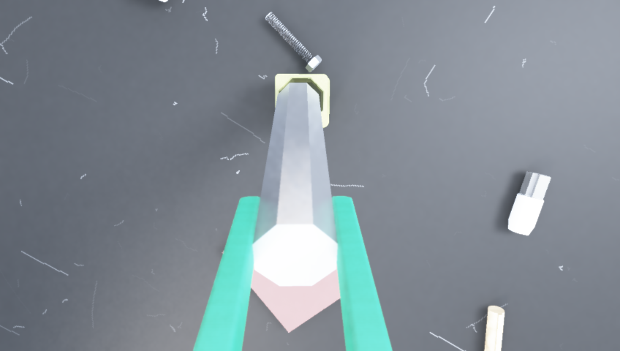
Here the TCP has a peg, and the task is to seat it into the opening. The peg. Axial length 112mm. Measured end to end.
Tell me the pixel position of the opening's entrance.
(301, 100)
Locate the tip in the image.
(298, 102)
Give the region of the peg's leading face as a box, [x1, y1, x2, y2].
[277, 82, 318, 121]
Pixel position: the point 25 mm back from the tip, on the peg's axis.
(297, 121)
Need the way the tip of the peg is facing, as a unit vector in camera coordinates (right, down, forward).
[-0.02, -0.52, 0.85]
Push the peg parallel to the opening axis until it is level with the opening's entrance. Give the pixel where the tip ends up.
(298, 102)
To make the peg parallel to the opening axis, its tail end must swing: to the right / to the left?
Left
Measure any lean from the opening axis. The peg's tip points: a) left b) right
a
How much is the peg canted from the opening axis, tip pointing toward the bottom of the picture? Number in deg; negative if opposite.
-21
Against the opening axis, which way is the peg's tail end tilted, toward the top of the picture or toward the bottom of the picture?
Down
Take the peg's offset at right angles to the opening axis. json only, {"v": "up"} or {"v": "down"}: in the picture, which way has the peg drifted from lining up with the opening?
{"v": "down"}
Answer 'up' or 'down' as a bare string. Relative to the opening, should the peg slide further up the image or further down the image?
up
